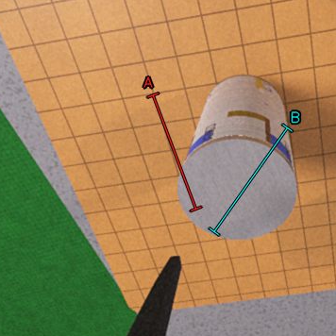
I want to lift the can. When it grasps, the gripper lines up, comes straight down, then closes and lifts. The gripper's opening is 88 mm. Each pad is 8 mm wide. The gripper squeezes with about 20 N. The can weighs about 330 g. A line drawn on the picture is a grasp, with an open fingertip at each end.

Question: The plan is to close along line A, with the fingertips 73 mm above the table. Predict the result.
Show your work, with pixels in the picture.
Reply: Open fingertips: [153, 95] and [195, 208]
Way in: clear.
Between the pads: nothing. They close 6 mm to the side of it.
Answer: The fingers miss it, and close on air.
